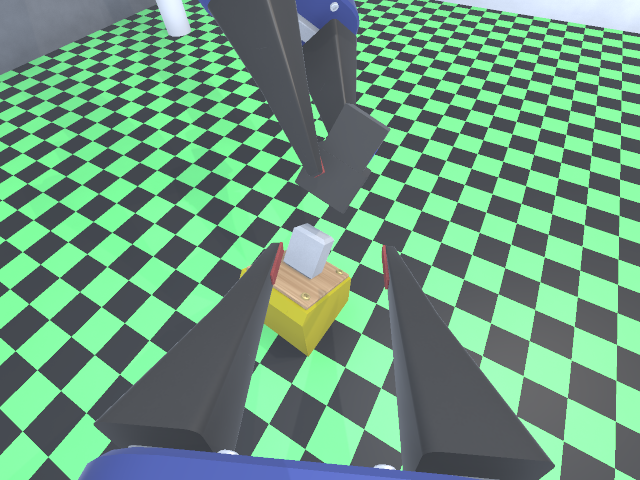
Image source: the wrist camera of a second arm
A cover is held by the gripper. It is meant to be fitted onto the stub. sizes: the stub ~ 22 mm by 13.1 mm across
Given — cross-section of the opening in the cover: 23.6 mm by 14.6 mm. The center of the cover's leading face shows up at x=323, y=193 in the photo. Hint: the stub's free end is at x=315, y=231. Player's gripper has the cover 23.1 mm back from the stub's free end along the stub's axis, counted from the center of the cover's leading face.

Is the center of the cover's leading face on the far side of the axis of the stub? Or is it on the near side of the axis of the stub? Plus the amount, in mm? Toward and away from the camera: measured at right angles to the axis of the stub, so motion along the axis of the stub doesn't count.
Far side, 1.3 mm

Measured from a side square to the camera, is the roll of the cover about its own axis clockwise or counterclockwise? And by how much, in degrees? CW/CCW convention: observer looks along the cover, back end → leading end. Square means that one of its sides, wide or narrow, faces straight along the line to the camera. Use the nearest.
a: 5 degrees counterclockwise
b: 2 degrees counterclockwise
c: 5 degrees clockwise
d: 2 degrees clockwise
c

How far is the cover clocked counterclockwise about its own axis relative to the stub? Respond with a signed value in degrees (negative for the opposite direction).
16

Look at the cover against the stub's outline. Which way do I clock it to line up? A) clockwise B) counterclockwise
A

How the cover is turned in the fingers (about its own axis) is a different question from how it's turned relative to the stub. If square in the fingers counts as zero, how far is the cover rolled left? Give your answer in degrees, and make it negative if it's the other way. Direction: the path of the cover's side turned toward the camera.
-27

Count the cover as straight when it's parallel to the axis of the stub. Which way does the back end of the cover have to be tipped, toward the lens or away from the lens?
Away from the lens
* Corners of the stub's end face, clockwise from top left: x=299, y=225, x=307, y=223, x=331, y=236, x=324, y=239
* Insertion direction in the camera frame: [-0.32, 0.86, 0.41]
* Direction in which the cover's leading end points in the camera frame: [-0.49, 0.75, 0.45]
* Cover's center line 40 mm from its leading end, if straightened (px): x=348, y=122
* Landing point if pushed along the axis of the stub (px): x=311, y=228
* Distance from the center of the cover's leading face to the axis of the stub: 3.1 mm
